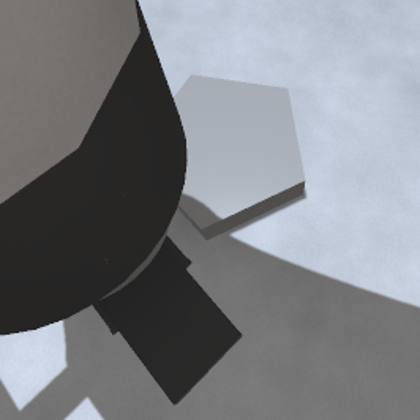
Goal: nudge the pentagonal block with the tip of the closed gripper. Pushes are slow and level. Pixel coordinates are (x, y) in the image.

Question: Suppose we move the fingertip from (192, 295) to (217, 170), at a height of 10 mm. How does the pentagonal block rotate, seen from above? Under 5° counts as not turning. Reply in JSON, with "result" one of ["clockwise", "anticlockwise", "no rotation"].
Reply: {"result": "no rotation"}
